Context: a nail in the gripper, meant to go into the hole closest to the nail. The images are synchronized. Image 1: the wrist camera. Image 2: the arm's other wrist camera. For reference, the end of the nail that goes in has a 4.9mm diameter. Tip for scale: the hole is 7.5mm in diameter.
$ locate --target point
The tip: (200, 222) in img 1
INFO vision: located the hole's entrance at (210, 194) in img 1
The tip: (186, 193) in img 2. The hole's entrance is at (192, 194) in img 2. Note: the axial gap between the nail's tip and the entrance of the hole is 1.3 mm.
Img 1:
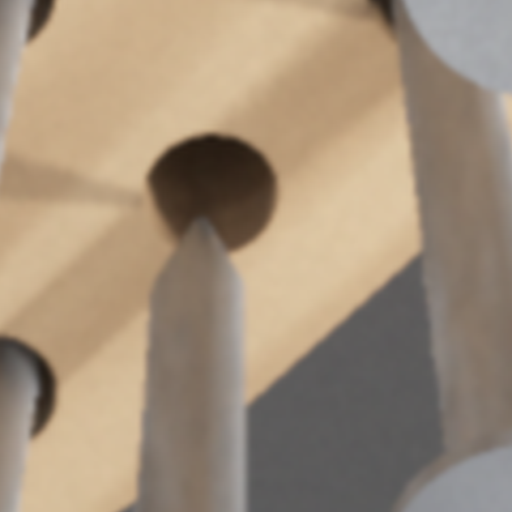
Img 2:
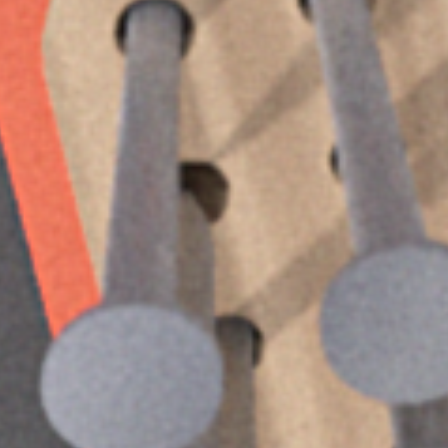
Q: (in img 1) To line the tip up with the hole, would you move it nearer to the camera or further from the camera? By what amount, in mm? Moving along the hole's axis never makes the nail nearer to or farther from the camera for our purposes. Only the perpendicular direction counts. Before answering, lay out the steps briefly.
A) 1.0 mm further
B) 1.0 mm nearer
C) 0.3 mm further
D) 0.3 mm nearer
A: Img 1: tip at (200, 222), hole at (210, 194)
Img 2: tip at (186, 193), hole at (192, 194)
Let g be the gap along the axis, d the offset away from img 1's camera, and s the offset to the right in img 1
s ≈ -0.5 mm
In img 1 it looks 1.5 mm out along the axis: 0.48 g + 0.88 d = 1.5
In img 2 it looks -0.2 mm out along the axis: 0.51 g - 0.49 d + 0.71 s = -0.2
Solving: g = 1.3 mm, d = 1.0 mm
Answer: B
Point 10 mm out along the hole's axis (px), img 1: (207, 292)
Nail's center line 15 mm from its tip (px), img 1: (194, 380)
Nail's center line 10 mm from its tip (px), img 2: (185, 254)
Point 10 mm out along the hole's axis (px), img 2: (191, 255)
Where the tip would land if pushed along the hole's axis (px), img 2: (186, 186)
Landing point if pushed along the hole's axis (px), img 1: (201, 210)
